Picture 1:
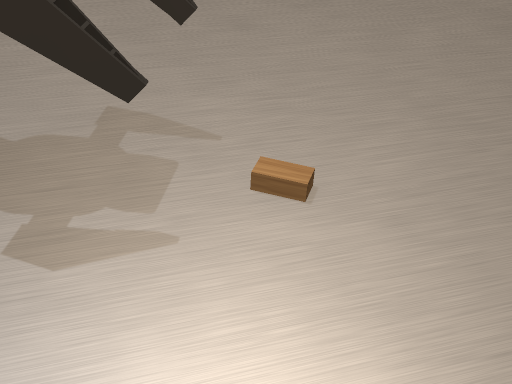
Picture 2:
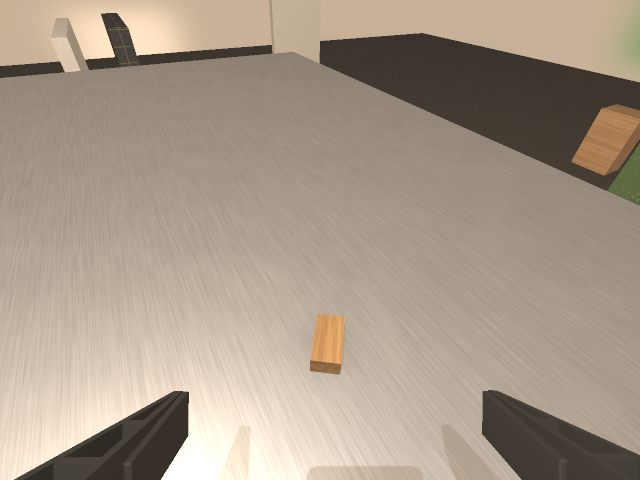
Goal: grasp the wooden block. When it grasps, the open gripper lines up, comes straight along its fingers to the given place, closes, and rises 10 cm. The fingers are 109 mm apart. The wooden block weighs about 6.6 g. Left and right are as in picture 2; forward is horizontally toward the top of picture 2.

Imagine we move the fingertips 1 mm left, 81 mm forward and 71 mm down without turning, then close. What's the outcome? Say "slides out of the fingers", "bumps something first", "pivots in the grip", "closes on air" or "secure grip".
secure grip
